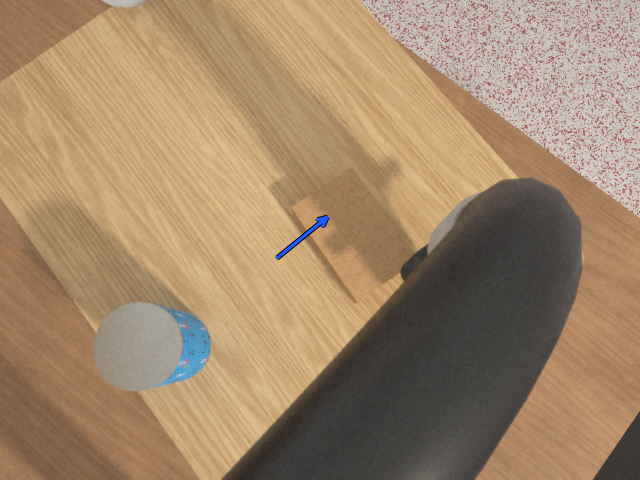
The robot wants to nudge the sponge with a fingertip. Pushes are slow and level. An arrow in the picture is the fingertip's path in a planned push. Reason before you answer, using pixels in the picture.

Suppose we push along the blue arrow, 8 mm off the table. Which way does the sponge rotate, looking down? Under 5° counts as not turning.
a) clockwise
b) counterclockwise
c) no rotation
Center of mass: [353, 235]
Path: [277, 257] to [326, 217]
Looking along the push, its line passes 32 mm left of the center of mass.
Pushing on the left turns it clockwise.
Answer: a
